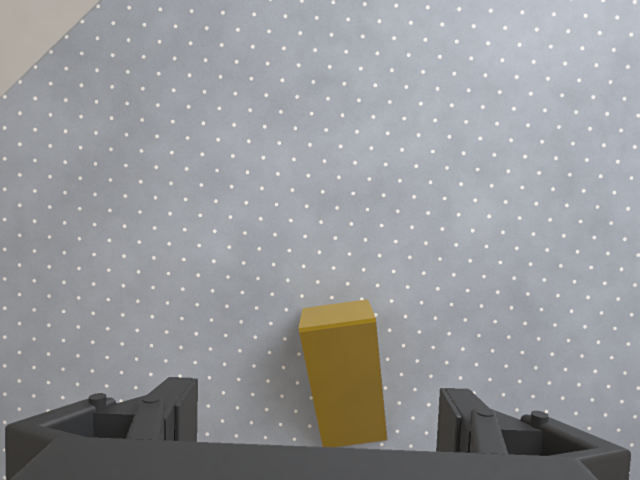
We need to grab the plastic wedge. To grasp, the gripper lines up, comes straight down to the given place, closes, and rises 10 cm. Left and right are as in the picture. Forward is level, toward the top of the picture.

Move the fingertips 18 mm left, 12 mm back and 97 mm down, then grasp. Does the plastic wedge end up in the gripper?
No.
